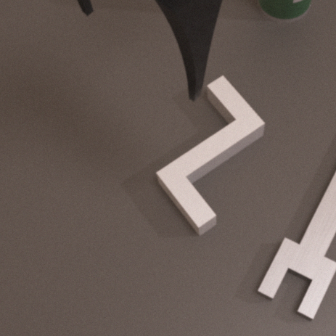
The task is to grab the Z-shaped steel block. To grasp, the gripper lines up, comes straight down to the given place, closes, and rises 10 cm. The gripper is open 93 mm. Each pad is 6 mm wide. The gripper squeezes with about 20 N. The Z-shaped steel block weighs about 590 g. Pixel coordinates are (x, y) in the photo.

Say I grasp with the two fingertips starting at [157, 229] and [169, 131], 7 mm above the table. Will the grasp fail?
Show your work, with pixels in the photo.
Way in: clear.
The fingers overlap it by 16 mm from their tips.
They meet a corner or a slope.
That's too steep for friction to hold.
Answer: Yes.
